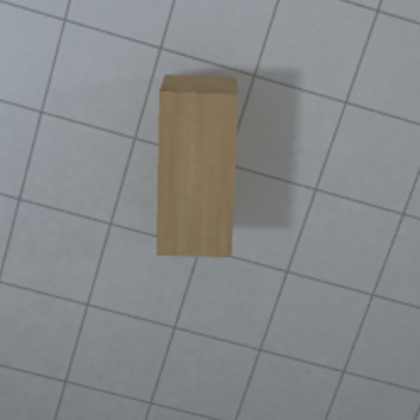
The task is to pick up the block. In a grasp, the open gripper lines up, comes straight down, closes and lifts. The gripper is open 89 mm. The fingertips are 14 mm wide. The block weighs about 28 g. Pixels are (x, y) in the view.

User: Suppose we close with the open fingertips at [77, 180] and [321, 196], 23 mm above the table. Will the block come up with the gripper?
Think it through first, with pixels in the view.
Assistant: Way in: clear.
The fingers overlap it by 5 mm from their tips.
Width at the pads: 27 mm
Once gripped, the pads press on it head-on.
Weight: about 28 g
Center of mass: [197, 163], 7 mm horizontally from the middle of where it's gripped
The pads can hold that.
Answer: Yes.
